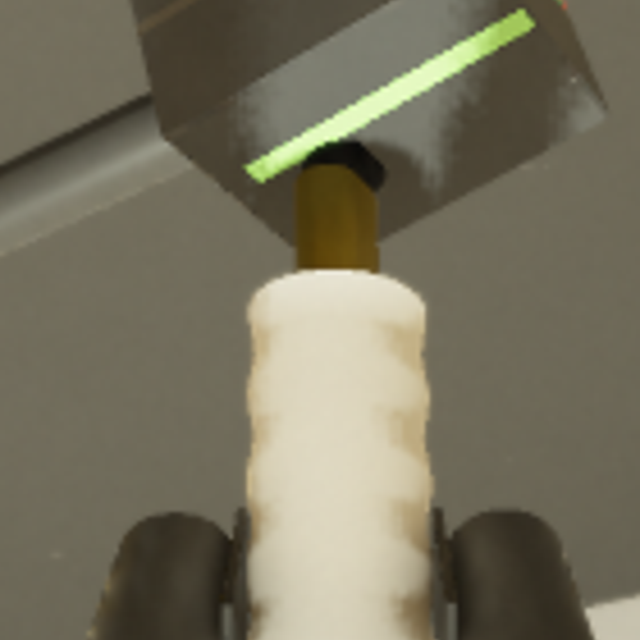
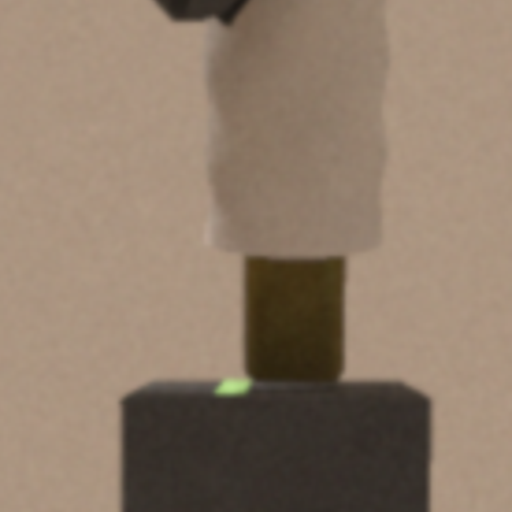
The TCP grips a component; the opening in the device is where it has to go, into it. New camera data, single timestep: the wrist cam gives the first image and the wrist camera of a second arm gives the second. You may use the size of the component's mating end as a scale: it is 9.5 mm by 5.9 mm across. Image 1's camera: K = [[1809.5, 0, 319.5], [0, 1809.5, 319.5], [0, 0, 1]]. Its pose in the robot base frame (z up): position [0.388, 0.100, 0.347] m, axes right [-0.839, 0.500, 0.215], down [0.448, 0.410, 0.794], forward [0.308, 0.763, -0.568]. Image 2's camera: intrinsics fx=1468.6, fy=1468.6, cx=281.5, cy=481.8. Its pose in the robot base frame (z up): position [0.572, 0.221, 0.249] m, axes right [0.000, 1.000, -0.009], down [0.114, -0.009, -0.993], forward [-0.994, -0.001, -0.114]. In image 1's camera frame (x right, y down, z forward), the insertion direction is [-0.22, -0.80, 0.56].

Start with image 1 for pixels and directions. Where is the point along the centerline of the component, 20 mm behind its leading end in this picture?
(338, 386)

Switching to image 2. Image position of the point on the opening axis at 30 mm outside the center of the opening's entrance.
(292, 68)

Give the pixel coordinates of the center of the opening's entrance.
(292, 389)

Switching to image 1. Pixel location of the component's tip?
(336, 190)

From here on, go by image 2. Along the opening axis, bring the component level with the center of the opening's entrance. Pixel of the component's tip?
(294, 390)

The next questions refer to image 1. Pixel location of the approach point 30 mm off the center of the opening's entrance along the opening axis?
(427, 443)

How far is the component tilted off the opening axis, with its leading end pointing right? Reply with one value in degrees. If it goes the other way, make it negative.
14

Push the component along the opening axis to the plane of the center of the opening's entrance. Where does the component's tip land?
(333, 178)

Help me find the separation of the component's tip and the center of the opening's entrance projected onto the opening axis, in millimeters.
1.4

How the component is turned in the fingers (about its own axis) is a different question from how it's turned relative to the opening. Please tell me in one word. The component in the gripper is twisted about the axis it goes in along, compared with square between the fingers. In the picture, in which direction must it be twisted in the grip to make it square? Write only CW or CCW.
CW

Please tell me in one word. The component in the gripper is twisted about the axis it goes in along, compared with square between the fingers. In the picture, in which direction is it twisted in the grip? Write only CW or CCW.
CCW

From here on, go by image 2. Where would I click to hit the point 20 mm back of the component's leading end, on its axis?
(295, 162)

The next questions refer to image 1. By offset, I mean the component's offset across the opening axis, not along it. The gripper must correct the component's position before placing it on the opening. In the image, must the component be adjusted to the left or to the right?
To the right

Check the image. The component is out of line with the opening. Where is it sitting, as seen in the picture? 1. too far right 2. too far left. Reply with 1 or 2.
2

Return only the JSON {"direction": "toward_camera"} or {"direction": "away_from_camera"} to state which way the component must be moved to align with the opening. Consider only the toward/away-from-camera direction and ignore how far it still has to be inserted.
{"direction": "toward_camera"}

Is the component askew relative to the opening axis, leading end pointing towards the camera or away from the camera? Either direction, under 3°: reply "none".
Towards

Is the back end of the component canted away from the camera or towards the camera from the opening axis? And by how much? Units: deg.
5° away

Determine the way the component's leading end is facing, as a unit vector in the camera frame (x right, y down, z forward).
[0.00, -0.89, 0.46]

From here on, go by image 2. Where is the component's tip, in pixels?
(294, 375)

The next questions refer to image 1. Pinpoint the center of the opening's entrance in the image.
(344, 170)
